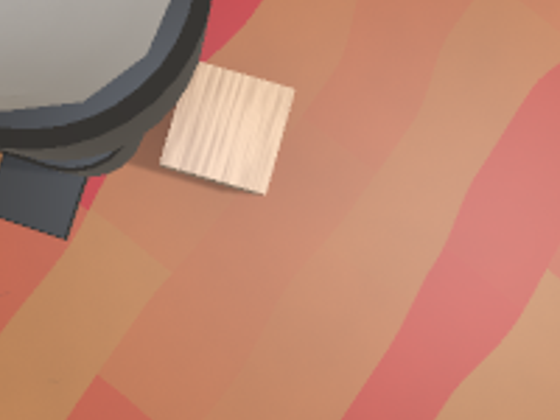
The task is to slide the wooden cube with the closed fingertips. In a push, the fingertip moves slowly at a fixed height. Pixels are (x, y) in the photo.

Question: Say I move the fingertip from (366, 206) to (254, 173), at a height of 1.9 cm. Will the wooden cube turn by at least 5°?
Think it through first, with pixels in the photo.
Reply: In the photo, it goes mostly left.
The center of mass is at (225, 130).
The push's line passes below the center of mass.
Pushing left, below the center of mass, turns it clockwise.
Answer: Yes
